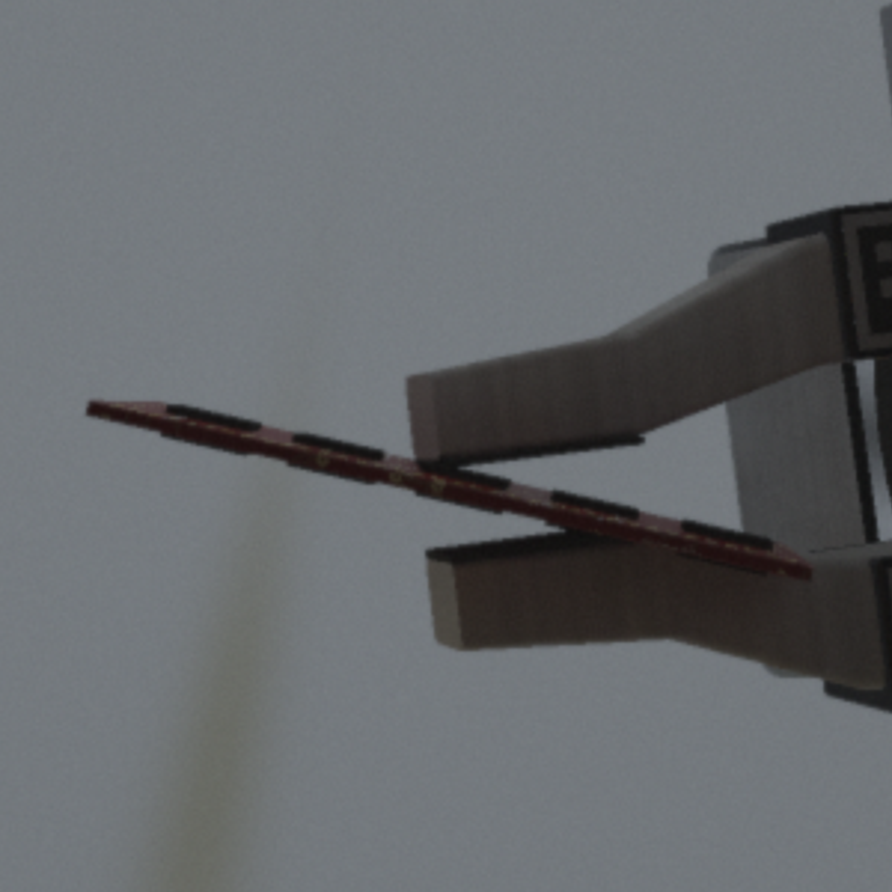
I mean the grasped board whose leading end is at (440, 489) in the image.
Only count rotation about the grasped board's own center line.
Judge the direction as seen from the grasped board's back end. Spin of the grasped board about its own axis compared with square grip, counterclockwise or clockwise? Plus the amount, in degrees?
Counterclockwise, 19 degrees
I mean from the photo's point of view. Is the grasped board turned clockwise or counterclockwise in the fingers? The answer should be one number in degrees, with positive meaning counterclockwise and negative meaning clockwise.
-19
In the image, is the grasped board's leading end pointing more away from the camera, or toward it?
Toward
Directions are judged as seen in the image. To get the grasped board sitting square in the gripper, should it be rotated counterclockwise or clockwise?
Counterclockwise
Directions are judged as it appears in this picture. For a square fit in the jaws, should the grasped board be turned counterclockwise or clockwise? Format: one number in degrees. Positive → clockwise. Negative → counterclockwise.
-19
